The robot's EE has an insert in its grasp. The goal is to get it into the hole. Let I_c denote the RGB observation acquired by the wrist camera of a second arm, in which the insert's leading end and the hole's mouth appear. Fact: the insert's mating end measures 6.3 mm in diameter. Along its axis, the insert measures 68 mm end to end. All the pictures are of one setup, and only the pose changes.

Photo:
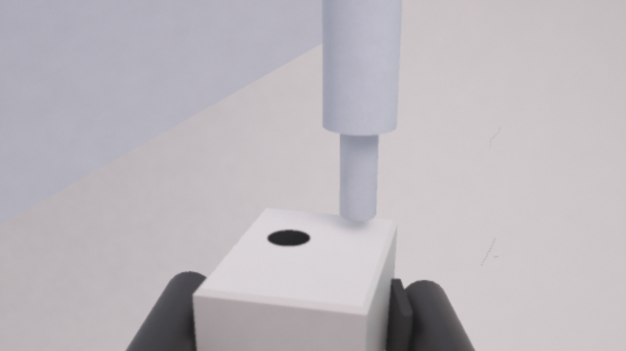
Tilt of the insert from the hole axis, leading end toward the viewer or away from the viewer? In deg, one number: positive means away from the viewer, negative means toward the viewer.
0
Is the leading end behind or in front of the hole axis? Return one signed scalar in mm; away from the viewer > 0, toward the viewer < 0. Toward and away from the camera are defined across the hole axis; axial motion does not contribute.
5.1
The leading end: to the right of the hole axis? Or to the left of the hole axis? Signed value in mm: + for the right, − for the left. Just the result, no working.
11.5
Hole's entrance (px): [288, 237]

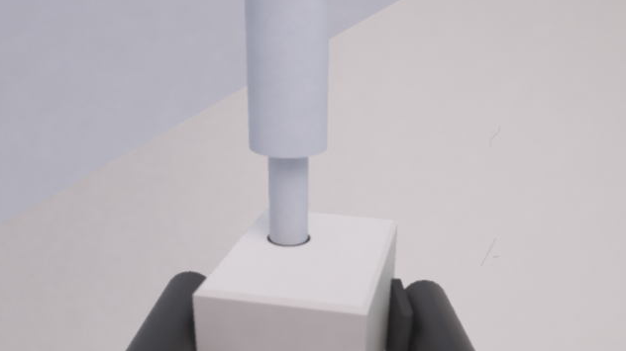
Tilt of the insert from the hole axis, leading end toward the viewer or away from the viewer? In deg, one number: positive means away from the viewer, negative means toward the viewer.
0
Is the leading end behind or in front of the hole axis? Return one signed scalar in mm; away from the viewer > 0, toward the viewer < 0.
-0.4
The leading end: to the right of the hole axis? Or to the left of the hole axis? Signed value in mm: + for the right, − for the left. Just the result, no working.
0.0
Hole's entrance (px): [288, 237]

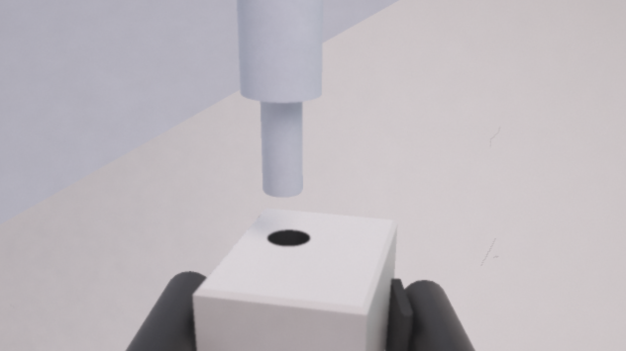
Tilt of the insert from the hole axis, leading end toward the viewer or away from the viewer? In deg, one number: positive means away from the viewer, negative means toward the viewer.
1
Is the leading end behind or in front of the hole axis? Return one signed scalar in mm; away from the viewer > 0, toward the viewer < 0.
-1.0
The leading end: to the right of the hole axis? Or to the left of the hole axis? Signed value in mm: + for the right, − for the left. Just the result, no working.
-0.9
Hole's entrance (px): [288, 237]

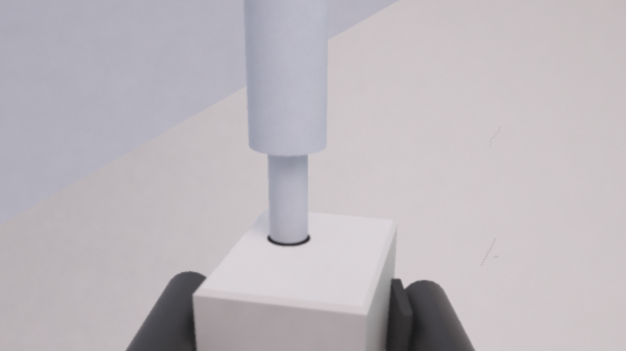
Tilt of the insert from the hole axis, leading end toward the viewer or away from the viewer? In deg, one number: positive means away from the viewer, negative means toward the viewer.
0
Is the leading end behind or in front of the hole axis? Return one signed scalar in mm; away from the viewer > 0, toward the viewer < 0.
0.0
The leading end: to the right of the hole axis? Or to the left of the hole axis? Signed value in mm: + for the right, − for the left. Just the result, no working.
0.0
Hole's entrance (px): [288, 237]
